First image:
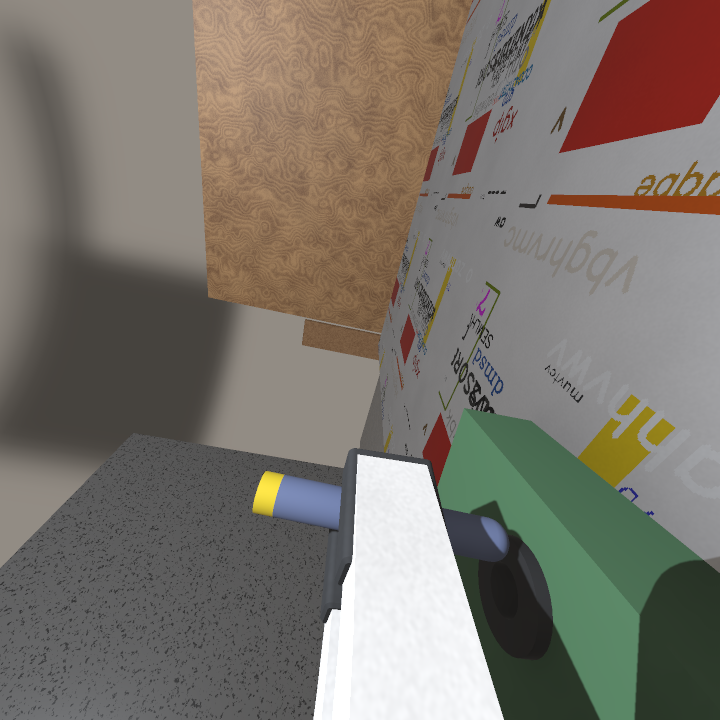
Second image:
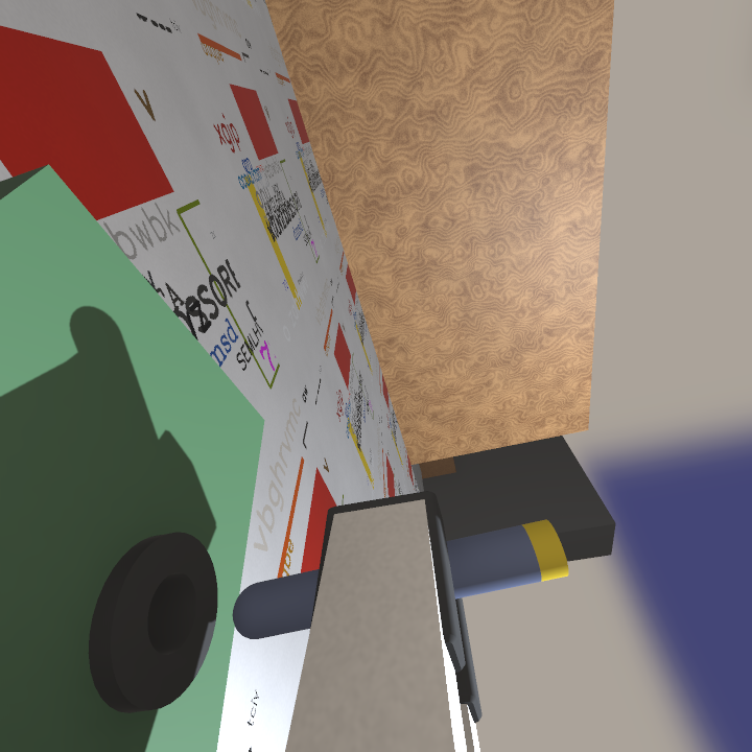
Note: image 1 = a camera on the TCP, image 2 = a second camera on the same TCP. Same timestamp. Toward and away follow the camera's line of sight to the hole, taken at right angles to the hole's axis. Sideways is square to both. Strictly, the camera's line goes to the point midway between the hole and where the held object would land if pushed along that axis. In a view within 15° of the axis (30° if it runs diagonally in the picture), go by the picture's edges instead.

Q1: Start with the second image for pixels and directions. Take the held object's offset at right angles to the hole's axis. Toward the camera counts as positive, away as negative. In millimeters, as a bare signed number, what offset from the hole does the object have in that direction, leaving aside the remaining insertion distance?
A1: -10
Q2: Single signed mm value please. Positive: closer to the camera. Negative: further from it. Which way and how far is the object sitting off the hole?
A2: -10
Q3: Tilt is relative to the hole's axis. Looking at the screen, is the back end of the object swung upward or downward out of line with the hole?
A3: upward
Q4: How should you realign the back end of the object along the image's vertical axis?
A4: Tilt it down
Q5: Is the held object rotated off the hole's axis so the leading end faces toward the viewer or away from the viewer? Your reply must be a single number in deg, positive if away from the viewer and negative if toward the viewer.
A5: -1.4
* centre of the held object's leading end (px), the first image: (505, 542)
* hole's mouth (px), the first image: (503, 589)
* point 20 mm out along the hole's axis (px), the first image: (404, 575)
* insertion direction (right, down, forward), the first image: [0.98, 0.19, 0.08]
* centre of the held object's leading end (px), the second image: (236, 614)
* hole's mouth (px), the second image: (174, 611)
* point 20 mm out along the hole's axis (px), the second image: (322, 588)
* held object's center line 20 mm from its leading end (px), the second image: (366, 587)
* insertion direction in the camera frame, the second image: [-0.97, 0.22, 0.14]
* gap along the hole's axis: 3 mm
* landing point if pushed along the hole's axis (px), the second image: (219, 616)
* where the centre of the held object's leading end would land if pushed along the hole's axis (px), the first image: (519, 544)
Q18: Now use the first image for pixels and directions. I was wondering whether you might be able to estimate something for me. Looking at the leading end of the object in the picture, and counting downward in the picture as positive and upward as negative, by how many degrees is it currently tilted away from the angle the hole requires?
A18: +2.7°
